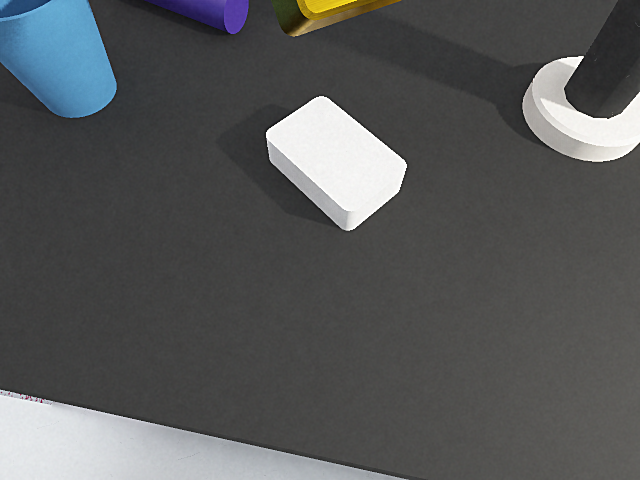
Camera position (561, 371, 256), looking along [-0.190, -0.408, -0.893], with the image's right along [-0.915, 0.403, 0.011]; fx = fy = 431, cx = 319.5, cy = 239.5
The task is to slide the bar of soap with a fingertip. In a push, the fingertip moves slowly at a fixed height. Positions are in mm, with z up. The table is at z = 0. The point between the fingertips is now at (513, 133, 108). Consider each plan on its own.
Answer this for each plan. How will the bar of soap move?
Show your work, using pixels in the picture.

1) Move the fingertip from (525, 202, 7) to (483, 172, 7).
Center of mass: (334, 161)
Path: (266, 183) to (304, 133)
Looking along the push, its line passes 33 mm left of the center of mass.
Pushing on the left turns it clockwise.
Answer: It slides, and turns clockwise by about 40° (seen from above).

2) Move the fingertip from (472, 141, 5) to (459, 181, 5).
Center of mass: (334, 161)
Path: (302, 102) to (339, 133)
Looking along the push, its line passes 24 mm left of the center of mass.
Pushing on the left turns it clockwise.
Answer: It slides, and turns clockwise by about 15° (seen from above).

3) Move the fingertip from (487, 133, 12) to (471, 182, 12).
Center of mass: (334, 161)
Path: (279, 93) to (325, 133)
Looking along the push, its line passes 13 mm left of the center of mass.
Pushing on the left turns it clockwise.
Answer: It slides, and turns clockwise by about 15° (seen from above).

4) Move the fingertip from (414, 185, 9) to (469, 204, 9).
Center of mass: (334, 161)
Path: (396, 116) to (341, 157)
Looking along the push, its line passes 1 mm right of the center of mass.
That leaves almost no lever to turn it.
Answer: It slides along with almost no turn.

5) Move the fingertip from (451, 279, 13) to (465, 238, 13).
Center of mass: (334, 161)
Path: (415, 232) to (367, 189)
The line of the push goes through the center of mass.
That leaves almost no lever to turn it.
Answer: It slides along with almost no turn.

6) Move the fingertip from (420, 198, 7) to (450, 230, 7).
Center of mass: (334, 161)
Path: (397, 132) to (381, 178)
Looking along the push, its line passes 35 mm left of the center of mass.
Pushing on the left turns it clockwise.
Answer: It slides, and turns clockwise by about 20° (seen from above).

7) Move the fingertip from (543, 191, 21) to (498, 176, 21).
Center of mass: (334, 161)
Path: (232, 168) to (287, 131)
Looking along the push, its line passes 37 mm left of the center of mass.
Pushing on the left turns it clockwise.
Answer: It slides, and turns clockwise by about 20° (seen from above).

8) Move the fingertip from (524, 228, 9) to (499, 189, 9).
Center of mass: (334, 161)
Path: (280, 211) to (293, 156)
Looking along the push, its line passes 29 mm left of the center of mass.
Pushing on the left turns it clockwise.
Answer: It slides, and turns clockwise by about 25° (seen from above).
